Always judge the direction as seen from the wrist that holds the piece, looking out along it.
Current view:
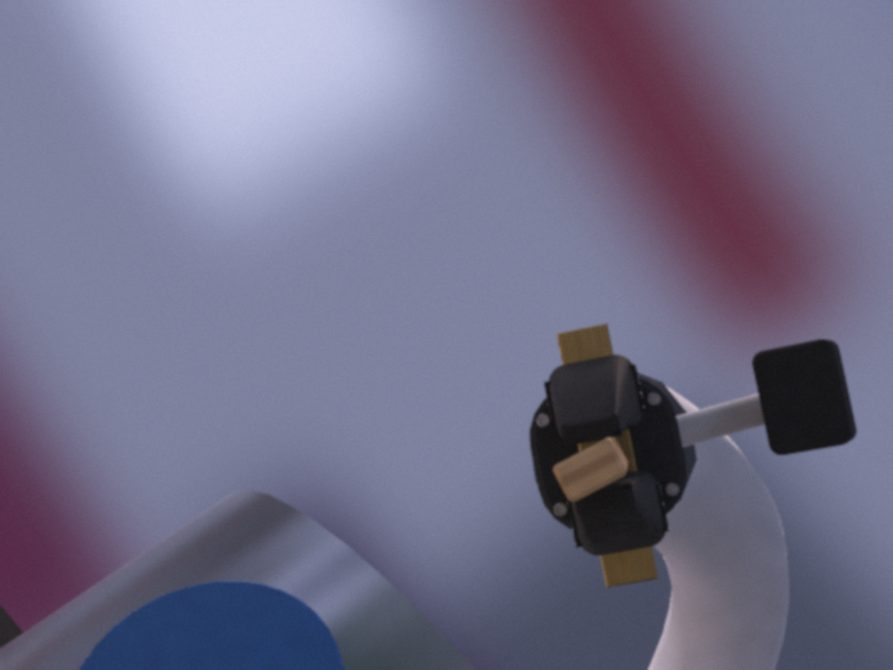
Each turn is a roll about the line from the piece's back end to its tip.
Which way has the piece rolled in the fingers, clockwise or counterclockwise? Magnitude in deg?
17.0° clockwise
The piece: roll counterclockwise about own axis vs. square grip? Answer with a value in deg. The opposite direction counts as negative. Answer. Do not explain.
-17.0
